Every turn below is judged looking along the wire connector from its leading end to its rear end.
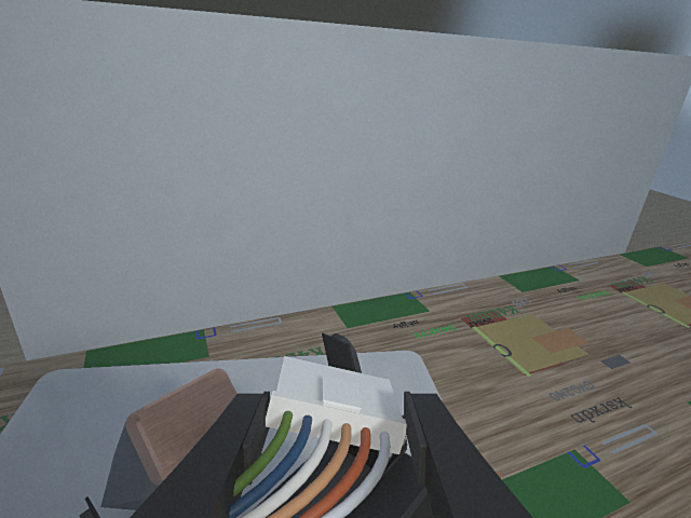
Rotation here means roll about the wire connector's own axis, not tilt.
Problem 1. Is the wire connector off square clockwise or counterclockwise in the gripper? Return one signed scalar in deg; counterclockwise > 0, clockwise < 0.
+15
